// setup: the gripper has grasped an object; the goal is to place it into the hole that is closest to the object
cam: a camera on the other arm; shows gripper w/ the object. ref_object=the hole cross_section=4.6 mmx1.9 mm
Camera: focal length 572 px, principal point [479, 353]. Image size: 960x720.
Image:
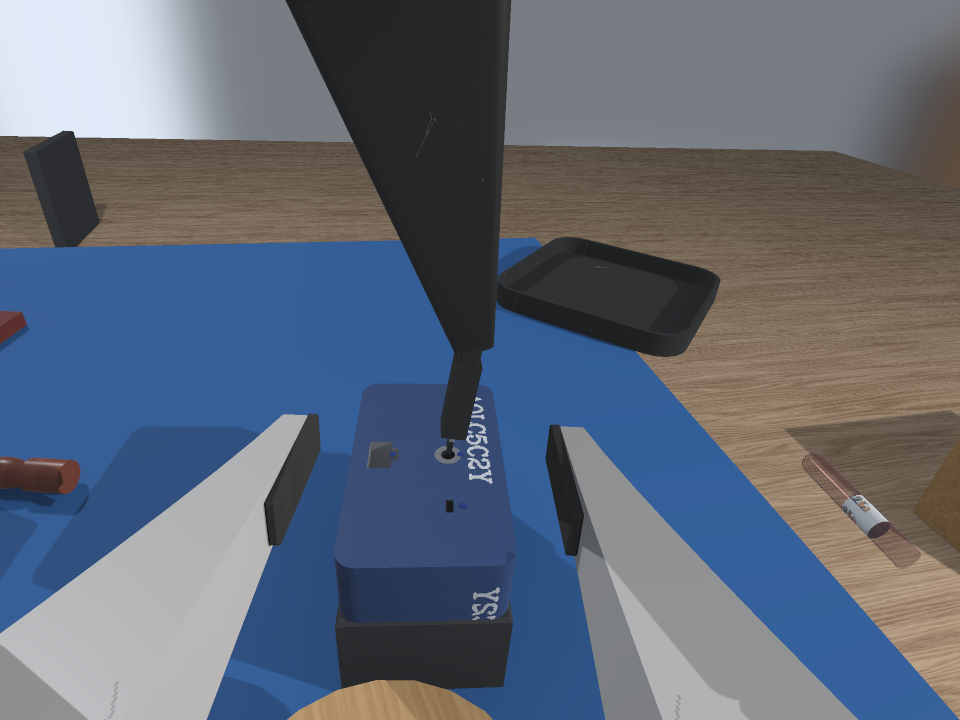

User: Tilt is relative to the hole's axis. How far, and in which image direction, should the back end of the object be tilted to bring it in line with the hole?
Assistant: 7.7° to the left
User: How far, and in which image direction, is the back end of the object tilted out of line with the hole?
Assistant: 7.7° to the right
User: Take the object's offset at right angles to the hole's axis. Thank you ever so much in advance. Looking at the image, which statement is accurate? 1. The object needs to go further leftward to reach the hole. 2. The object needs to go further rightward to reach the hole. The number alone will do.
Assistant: 2
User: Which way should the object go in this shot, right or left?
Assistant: It should go right.
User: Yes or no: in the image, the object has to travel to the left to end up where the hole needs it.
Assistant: No
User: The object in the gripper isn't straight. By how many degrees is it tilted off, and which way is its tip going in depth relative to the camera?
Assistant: 3.0°, tip toward the camera
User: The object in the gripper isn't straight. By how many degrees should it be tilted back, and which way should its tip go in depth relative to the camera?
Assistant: 3.0°, tip away from the camera
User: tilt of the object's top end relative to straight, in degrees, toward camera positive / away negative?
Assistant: -3.0°
